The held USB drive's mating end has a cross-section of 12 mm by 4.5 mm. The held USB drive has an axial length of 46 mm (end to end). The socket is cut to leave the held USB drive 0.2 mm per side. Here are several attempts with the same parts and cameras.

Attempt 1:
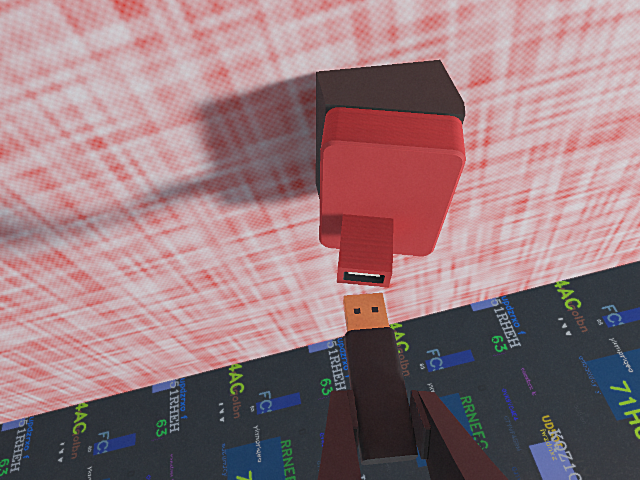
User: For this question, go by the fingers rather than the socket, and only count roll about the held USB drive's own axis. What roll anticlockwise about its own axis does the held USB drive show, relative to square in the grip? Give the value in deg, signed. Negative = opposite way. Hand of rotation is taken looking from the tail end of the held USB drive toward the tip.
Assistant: 0

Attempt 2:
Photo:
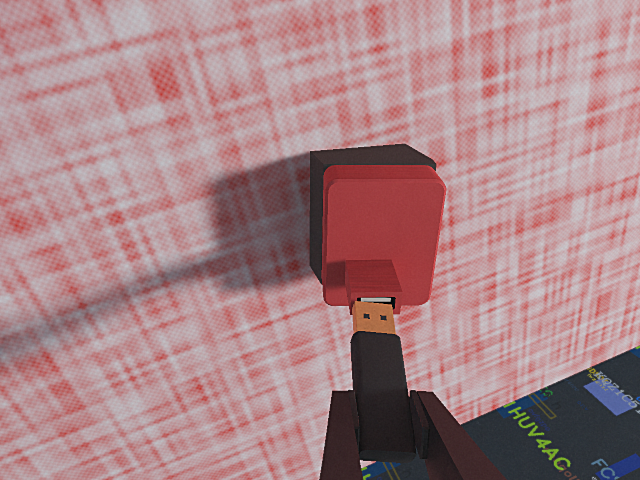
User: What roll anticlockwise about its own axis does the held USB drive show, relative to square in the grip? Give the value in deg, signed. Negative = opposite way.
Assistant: -8

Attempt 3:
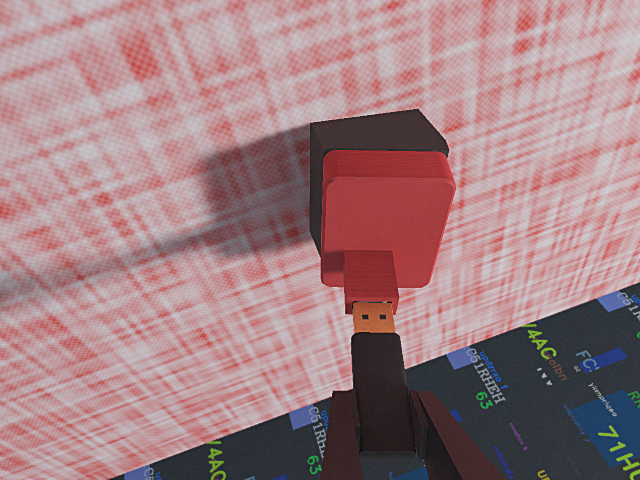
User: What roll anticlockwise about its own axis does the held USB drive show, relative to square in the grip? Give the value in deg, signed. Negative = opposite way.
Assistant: 0

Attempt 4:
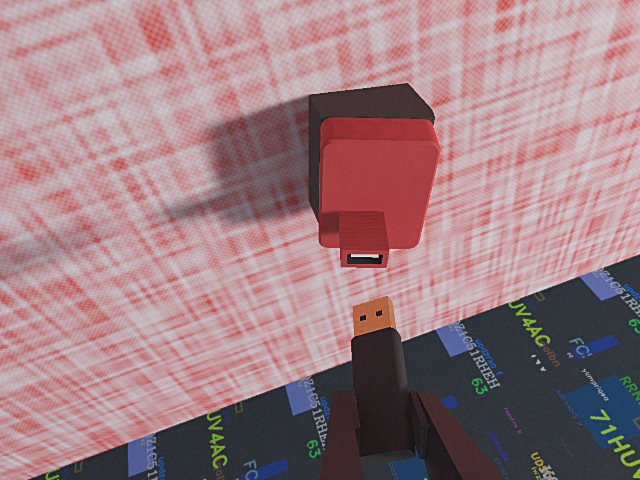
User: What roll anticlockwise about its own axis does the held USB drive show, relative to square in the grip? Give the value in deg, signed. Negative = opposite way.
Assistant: +29

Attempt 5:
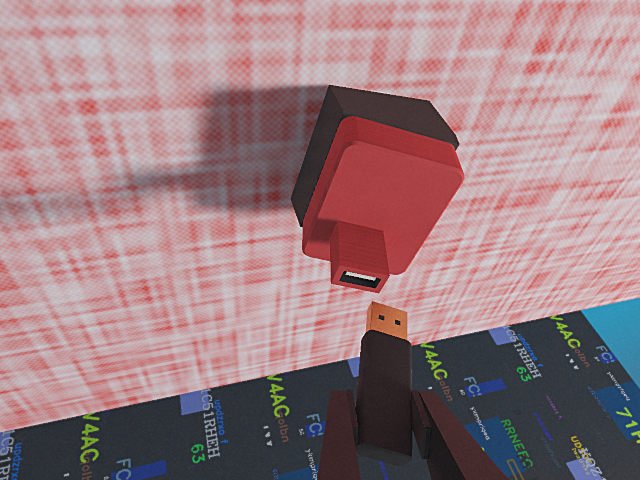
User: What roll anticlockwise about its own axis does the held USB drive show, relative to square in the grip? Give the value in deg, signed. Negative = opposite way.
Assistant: -16

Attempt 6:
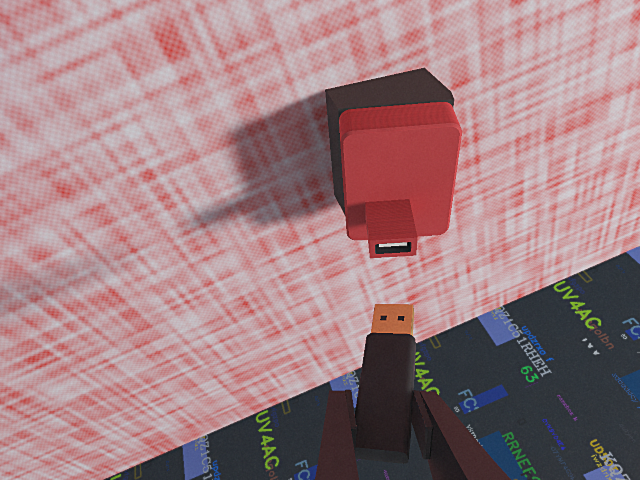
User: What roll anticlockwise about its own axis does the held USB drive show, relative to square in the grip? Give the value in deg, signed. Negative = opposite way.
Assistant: +14
